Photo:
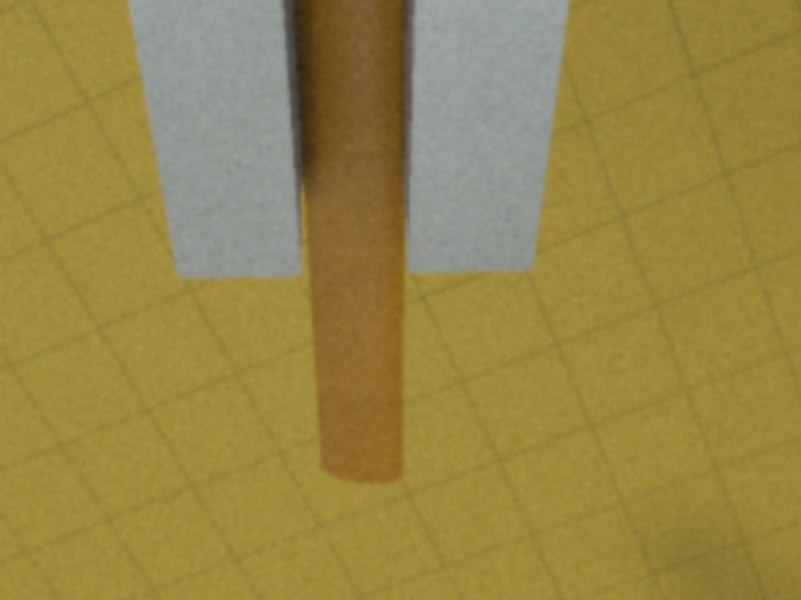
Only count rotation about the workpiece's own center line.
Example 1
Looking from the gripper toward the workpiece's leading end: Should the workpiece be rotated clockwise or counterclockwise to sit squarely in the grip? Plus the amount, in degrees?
counterclockwise, 12°

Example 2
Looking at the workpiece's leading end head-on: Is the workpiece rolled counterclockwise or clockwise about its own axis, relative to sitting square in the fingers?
counterclockwise

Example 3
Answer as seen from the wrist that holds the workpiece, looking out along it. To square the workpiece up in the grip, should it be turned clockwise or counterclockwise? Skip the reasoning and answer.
counterclockwise

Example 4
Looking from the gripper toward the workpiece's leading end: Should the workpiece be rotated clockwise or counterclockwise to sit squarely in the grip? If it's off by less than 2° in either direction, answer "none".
counterclockwise
